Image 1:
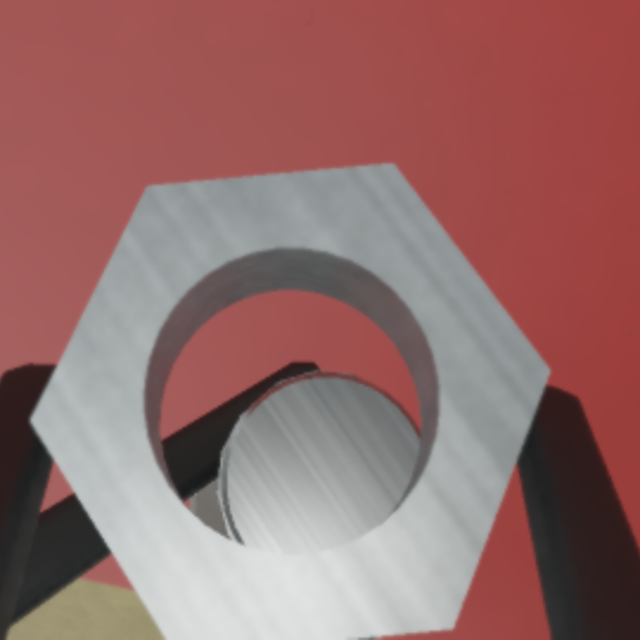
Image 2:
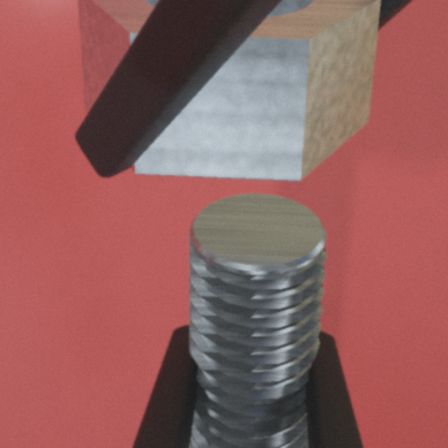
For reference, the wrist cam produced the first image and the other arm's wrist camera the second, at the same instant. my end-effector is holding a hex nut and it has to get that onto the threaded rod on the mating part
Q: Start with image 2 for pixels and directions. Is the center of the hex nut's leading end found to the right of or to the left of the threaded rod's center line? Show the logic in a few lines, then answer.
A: Leading end at [226, 118], threaded rod at [258, 226]
Gap along the axis ≈ 13.7 mm
Pushed straight on, it lands at [224, 229]
Its miss has a component of 33.8 px left
Scale that way ≈ 8.93 px/mm
Offset = 33.8 / 8.93 = 3.8 mm
So: Left
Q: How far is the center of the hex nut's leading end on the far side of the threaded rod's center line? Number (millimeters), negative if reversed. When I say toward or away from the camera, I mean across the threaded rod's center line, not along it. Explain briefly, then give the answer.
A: Leading end at [226, 118], threaded rod at [258, 226]
Gap along the axis ≈ 13.7 mm
Pushed straight on, it lands at [224, 229]
Its miss has a component of 3.0 px to the near side
Scale that way ≈ 4.97 px/mm
Offset = 3.0 / 4.97 = 0.6 mm
So: -0.6
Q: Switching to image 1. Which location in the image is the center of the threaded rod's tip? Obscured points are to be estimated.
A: [327, 481]
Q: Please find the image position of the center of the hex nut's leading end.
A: [290, 421]
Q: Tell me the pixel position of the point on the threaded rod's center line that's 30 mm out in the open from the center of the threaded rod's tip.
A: [342, 439]
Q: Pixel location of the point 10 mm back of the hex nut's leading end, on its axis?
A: [291, 403]
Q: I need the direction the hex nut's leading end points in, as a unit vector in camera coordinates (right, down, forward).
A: [0.01, 0.39, 0.92]
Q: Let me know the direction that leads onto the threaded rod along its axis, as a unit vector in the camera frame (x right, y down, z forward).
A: [0.01, 0.39, 0.92]
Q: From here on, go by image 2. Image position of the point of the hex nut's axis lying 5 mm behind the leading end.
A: [226, 74]
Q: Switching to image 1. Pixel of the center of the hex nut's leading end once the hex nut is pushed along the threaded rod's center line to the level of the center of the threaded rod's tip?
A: [289, 442]
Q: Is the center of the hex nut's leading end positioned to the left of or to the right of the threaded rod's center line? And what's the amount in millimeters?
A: Left, 2.7 mm
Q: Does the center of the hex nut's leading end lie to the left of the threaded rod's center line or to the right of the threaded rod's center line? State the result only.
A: Left
